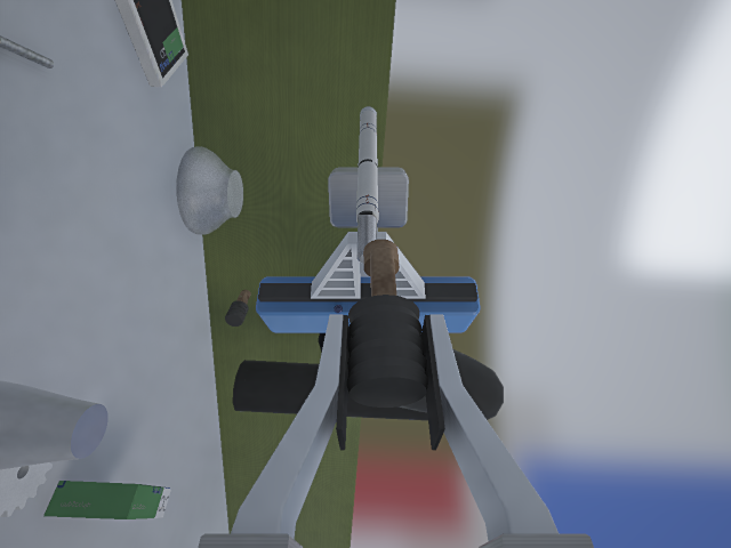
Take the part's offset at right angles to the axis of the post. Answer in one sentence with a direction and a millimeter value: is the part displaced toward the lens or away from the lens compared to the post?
It is displaced 10.3 mm toward the lens.

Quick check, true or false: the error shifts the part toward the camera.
True

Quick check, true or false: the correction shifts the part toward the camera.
False

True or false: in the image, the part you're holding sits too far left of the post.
False

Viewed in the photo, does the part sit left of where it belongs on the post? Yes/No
No
